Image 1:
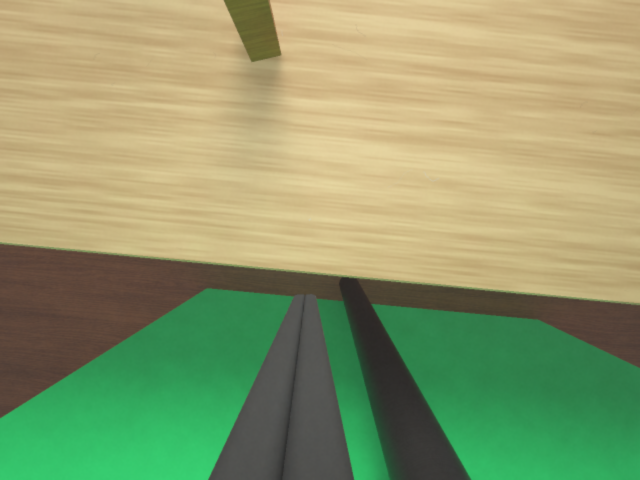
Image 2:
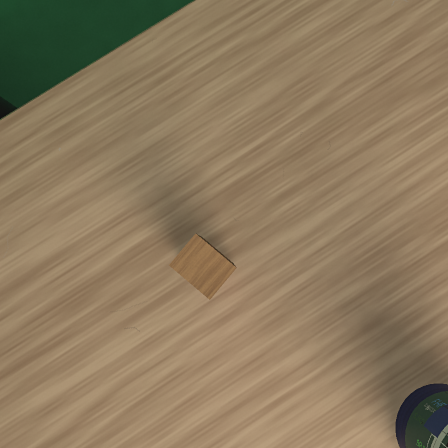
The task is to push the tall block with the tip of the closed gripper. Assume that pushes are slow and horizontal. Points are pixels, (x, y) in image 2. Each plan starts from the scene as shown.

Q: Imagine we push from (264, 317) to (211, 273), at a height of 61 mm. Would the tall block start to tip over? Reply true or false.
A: true

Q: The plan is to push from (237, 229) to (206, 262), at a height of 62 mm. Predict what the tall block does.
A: It starts to tip over.

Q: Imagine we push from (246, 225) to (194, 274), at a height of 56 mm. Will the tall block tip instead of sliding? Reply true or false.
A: true

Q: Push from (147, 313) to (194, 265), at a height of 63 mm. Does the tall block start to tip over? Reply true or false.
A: true
